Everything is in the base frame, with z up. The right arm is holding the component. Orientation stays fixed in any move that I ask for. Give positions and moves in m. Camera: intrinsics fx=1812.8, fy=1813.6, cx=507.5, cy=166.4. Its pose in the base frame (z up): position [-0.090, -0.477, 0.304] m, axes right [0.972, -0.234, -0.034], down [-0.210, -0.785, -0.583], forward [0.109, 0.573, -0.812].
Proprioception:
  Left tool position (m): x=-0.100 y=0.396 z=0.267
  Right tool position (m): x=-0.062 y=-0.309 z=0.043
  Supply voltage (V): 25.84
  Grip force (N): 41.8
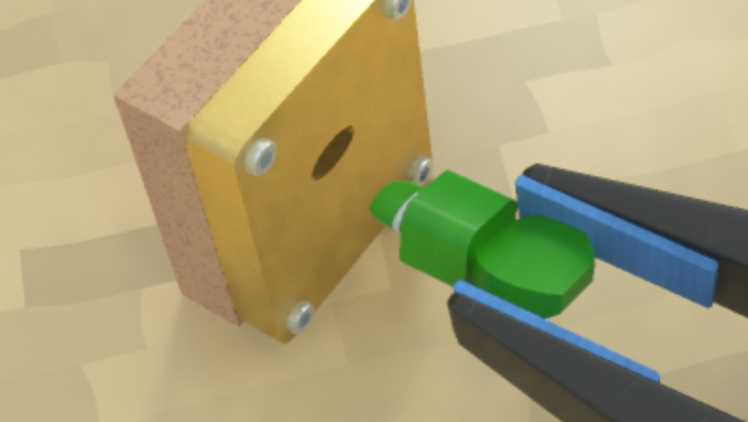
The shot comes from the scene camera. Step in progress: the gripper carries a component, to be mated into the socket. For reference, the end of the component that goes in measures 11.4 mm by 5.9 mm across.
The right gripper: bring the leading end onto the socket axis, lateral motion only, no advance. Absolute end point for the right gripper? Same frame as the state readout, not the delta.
x=-0.059 y=-0.306 z=0.040
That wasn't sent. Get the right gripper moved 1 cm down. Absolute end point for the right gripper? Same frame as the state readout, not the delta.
x=-0.062 y=-0.309 z=0.033
